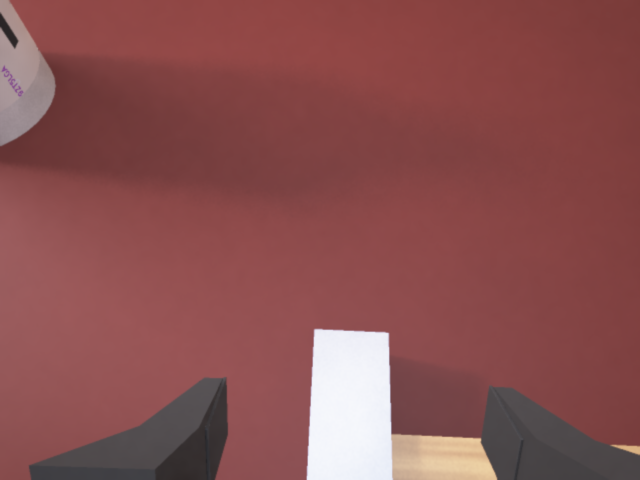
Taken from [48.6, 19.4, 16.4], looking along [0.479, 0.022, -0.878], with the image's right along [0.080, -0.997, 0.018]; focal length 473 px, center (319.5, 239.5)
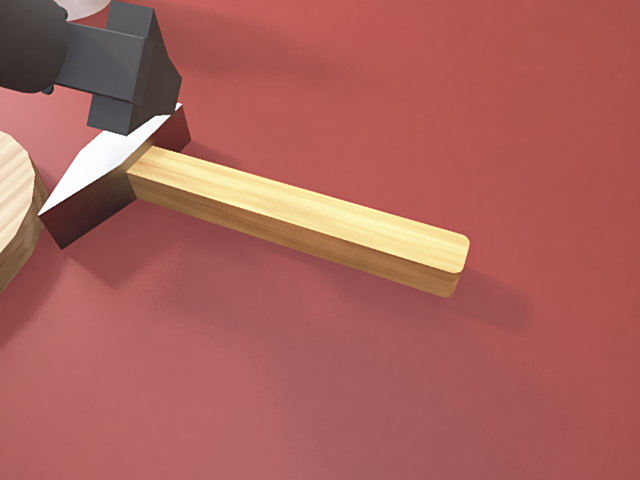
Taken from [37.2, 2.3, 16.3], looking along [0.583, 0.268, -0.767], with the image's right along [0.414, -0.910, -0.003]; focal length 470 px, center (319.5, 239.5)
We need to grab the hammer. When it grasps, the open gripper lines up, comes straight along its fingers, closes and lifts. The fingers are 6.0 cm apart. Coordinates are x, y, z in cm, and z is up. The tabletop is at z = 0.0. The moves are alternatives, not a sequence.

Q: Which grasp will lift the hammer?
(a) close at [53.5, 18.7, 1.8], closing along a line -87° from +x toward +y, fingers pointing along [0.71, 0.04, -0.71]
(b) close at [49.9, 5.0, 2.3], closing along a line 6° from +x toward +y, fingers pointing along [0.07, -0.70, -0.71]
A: (a)
